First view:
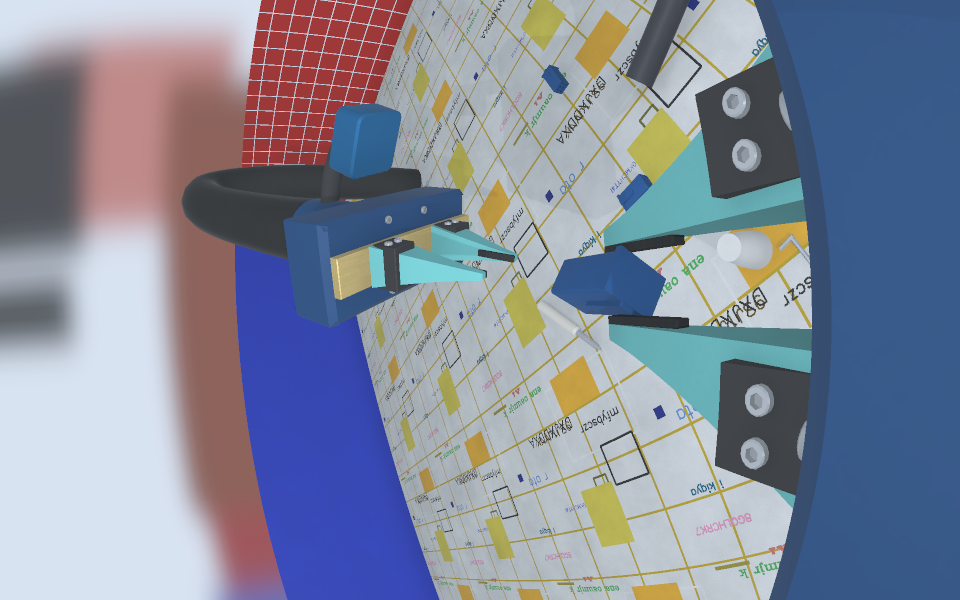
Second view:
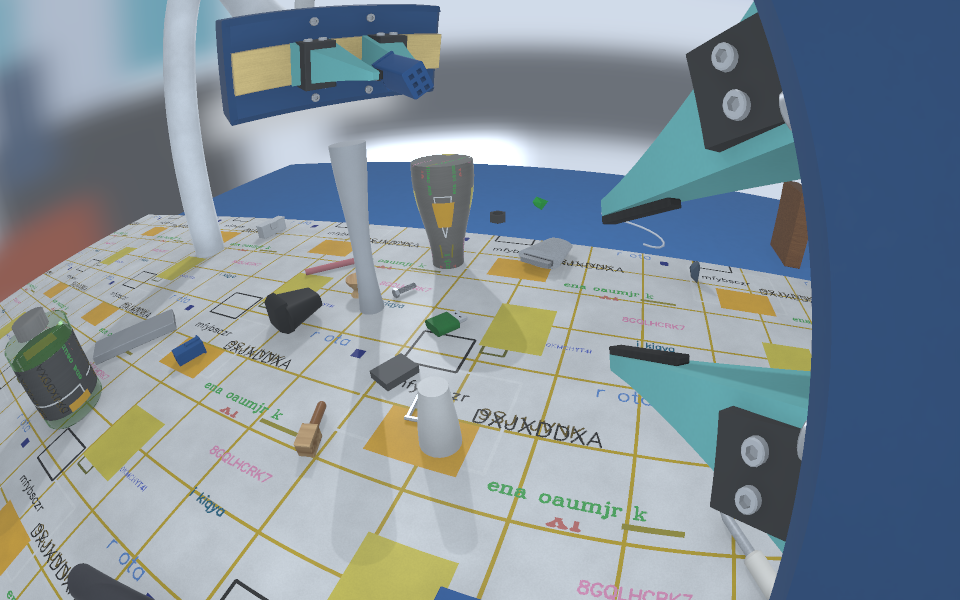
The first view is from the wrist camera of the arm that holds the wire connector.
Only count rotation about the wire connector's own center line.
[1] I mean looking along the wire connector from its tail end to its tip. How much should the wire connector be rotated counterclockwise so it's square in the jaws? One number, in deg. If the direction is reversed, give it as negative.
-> 31
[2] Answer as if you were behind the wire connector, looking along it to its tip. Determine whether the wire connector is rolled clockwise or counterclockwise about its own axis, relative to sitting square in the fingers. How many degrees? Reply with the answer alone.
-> clockwise, 31°
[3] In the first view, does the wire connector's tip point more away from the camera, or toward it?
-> away
